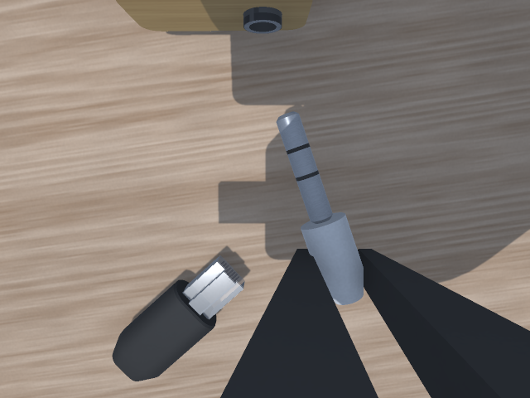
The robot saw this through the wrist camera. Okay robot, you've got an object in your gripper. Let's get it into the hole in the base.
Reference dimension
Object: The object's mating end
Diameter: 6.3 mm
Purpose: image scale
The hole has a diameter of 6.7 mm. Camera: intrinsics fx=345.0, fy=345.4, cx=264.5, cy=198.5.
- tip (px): (286, 114)
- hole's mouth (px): (262, 27)
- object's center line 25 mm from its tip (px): (316, 203)
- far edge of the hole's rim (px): (263, 31)
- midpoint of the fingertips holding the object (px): (332, 261)
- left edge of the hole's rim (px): (249, 27)
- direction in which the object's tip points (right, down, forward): [-0.34, -0.94, -0.10]
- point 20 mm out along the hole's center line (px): (263, 111)
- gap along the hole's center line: 20.3 mm
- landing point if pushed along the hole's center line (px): (286, 32)
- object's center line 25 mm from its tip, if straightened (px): (286, 208)
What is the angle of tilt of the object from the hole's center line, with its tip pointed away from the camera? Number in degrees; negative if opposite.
+0.7
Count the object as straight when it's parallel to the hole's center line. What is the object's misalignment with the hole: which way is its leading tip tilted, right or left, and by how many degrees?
Left, 19.1 degrees
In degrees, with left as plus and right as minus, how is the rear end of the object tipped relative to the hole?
-19.1°
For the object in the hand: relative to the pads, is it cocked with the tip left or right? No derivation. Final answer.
left
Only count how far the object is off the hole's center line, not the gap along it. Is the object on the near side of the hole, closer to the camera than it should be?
No
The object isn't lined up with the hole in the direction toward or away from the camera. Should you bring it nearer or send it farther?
Nearer
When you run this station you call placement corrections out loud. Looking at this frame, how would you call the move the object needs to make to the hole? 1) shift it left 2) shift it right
1
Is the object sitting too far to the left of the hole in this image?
No
